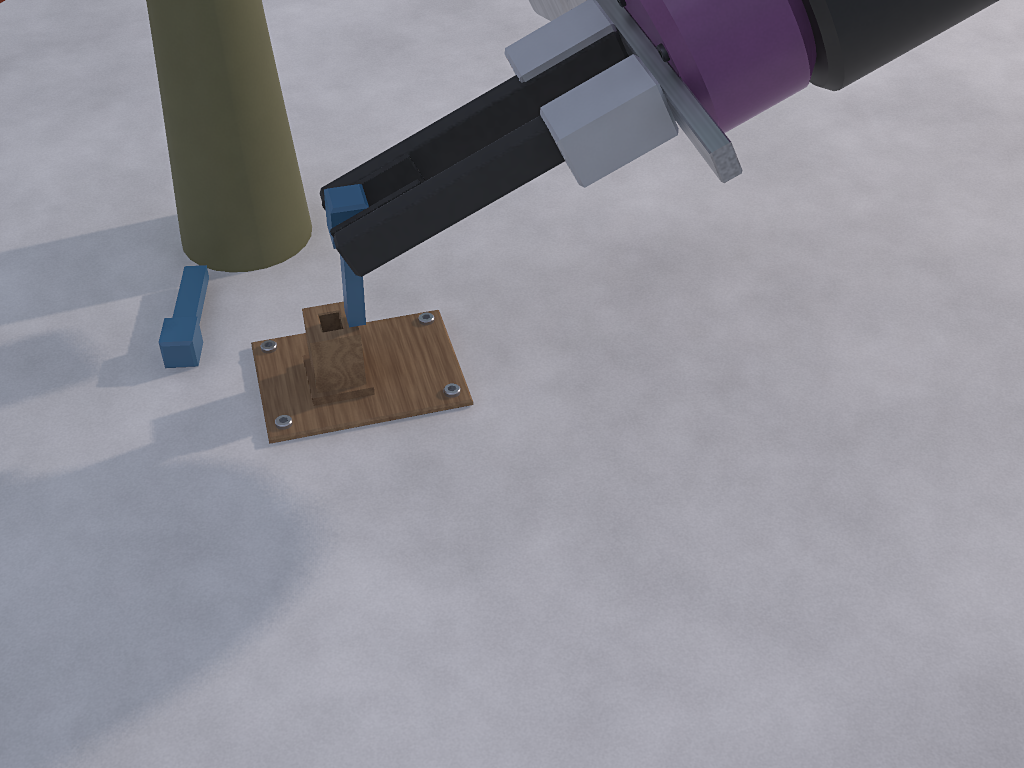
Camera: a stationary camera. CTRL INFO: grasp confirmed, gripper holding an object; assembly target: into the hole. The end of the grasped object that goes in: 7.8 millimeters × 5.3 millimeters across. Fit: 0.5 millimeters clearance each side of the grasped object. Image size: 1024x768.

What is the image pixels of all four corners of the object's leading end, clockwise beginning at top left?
(344, 310), (361, 307), (366, 324), (349, 327)
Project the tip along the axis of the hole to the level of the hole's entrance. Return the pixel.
(355, 321)
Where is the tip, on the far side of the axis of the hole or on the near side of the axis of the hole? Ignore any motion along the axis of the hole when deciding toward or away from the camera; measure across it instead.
Near side
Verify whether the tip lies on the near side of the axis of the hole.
Yes
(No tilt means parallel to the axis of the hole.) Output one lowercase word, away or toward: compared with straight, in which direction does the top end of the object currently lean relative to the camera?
toward
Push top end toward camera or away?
away
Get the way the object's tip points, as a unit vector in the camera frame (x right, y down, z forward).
[-0.04, 0.68, 0.73]
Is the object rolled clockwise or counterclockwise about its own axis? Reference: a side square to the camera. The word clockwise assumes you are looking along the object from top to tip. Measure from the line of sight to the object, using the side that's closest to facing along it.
Counterclockwise
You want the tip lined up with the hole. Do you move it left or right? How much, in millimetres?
7.6 mm left
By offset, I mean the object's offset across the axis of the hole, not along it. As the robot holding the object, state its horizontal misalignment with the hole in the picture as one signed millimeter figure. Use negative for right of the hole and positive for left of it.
-7.6 mm
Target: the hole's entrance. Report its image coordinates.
(330, 321)
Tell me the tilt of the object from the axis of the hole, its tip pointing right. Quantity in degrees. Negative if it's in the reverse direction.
-1.9
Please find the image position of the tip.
(355, 317)
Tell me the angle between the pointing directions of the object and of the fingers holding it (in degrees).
64.4
